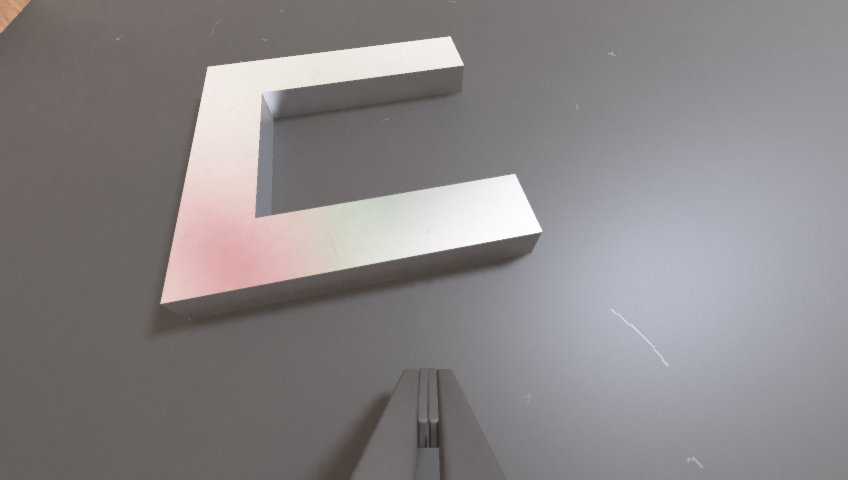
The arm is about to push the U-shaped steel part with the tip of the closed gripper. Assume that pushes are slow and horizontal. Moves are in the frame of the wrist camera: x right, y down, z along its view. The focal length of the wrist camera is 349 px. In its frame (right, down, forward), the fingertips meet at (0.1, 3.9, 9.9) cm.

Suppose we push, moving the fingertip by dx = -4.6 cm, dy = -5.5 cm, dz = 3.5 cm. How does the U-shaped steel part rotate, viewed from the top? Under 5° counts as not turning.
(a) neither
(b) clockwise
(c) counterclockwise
b
